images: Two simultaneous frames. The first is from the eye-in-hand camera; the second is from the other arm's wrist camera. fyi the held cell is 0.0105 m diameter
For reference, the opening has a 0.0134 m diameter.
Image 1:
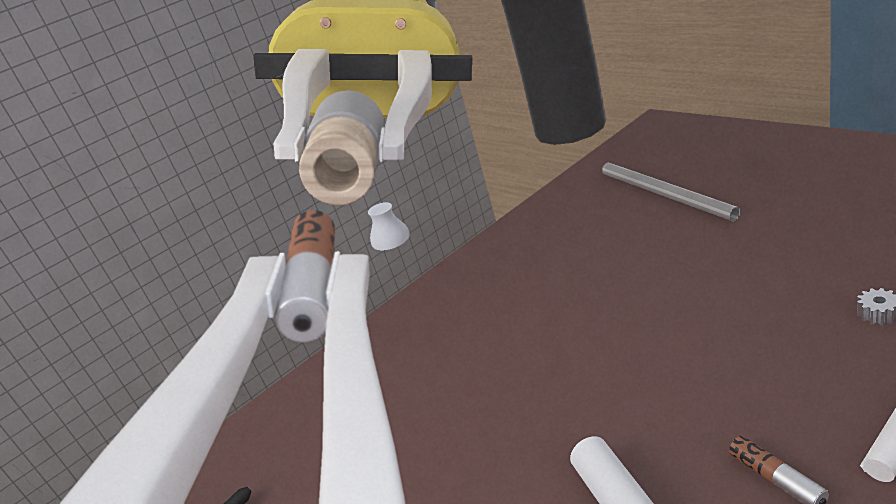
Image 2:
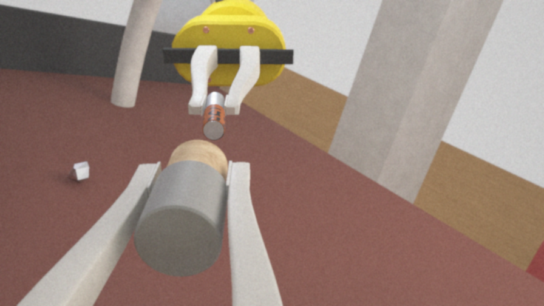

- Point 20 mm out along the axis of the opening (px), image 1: [329, 195]
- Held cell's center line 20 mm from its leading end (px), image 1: [309, 265]
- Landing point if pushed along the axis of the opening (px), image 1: [330, 175]
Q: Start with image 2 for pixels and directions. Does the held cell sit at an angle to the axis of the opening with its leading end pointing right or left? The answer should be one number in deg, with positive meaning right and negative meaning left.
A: 4
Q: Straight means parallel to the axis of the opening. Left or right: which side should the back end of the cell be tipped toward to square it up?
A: Right
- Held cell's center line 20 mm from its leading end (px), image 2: [214, 115]
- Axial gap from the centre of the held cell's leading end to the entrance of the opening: 39.1 mm
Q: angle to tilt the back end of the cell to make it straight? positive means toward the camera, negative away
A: +2°
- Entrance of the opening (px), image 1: [336, 171]
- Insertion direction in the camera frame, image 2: [0.02, 0.43, -0.90]
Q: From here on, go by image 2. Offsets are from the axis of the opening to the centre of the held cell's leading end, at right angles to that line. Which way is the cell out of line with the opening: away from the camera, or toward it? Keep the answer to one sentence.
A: It is out of line away from the camera.
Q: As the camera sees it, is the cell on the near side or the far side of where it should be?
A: the far side
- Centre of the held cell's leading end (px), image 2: [213, 130]
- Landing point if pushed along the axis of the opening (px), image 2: [204, 168]
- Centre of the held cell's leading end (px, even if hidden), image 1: [314, 228]
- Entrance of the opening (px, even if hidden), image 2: [198, 165]
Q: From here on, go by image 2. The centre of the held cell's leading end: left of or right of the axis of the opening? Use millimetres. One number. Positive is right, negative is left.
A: 2.2
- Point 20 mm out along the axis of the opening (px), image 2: [204, 144]
